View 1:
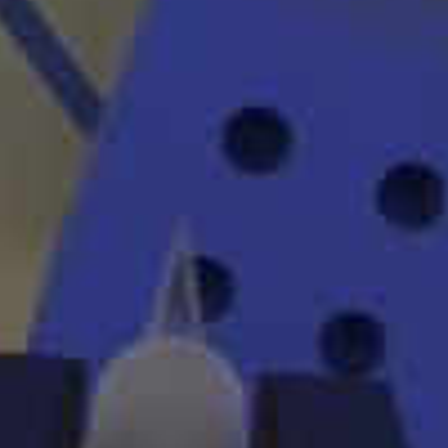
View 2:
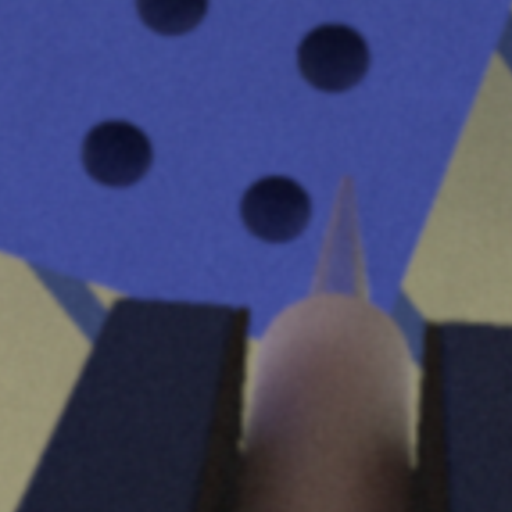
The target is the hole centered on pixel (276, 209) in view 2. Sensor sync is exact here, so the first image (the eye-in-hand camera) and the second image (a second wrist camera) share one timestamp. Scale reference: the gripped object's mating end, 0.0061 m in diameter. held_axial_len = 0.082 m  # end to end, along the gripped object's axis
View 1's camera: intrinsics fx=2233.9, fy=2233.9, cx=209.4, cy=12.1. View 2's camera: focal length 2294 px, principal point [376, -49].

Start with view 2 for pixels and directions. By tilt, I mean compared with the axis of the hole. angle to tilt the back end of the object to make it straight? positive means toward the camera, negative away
-2.0°
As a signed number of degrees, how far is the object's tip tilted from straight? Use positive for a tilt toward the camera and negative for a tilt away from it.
-2.0°
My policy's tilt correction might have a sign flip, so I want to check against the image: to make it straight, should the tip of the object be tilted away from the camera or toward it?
The tip should be tilted toward the camera.
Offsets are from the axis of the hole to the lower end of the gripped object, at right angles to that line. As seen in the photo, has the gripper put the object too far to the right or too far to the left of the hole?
It has put it too far to the right.
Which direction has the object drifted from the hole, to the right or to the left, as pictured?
It has drifted to the right.
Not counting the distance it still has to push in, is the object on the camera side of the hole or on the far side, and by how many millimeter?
On the camera side, 6.7 mm.
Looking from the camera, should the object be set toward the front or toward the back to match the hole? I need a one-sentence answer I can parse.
It should be set toward the back.
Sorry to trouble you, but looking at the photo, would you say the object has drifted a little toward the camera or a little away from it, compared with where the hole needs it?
toward
